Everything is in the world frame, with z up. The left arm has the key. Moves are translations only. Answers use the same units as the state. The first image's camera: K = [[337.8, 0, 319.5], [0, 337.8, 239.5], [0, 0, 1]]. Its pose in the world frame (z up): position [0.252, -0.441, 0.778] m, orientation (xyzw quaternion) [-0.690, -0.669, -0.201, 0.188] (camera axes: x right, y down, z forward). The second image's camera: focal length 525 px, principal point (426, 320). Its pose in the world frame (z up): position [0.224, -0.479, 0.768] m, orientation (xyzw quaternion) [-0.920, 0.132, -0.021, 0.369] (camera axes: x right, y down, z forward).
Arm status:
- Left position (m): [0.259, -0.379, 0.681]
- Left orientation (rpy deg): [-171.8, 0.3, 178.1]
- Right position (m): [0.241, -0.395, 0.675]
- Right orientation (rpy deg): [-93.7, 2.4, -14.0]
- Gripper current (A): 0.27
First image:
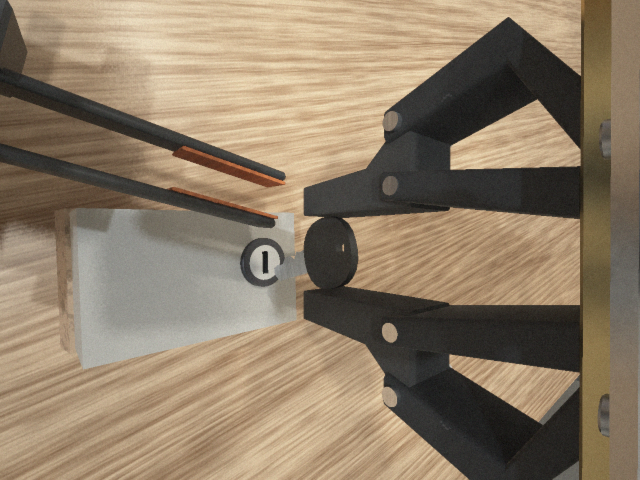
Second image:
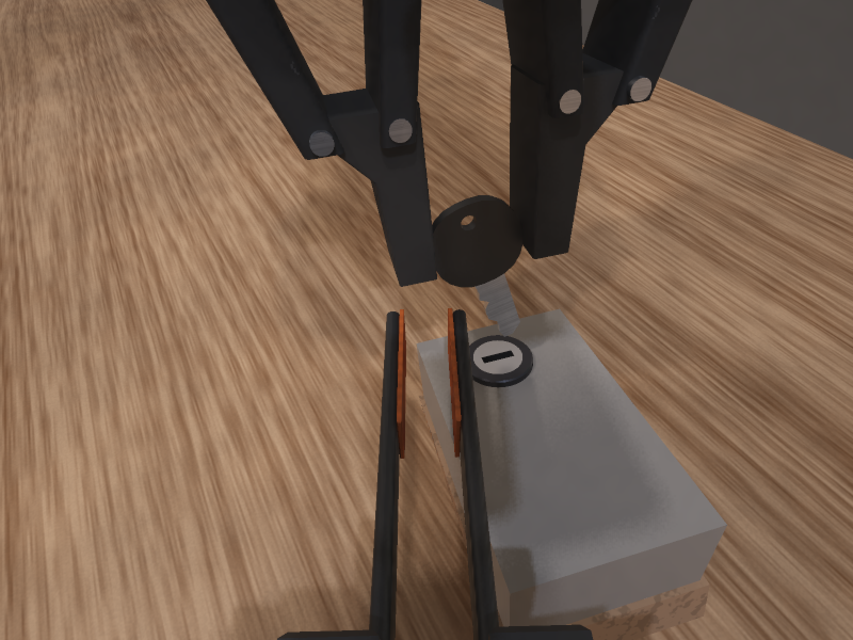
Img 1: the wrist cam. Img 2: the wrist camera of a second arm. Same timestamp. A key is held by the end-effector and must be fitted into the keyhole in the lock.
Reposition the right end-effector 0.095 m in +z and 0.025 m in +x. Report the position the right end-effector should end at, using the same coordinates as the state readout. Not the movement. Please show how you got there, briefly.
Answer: Now at [0.241, -0.395, 0.675]
Move by [0.025, 0.000, 0.095]
x: 0.241 + 0.025 = 0.266
y: -0.395 + 0.000 = -0.395
z: 0.675 + 0.095 = 0.770
Answer: [0.266, -0.395, 0.770]
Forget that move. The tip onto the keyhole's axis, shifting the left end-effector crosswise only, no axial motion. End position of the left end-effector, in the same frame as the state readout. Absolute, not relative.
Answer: [0.256, -0.379, 0.681]
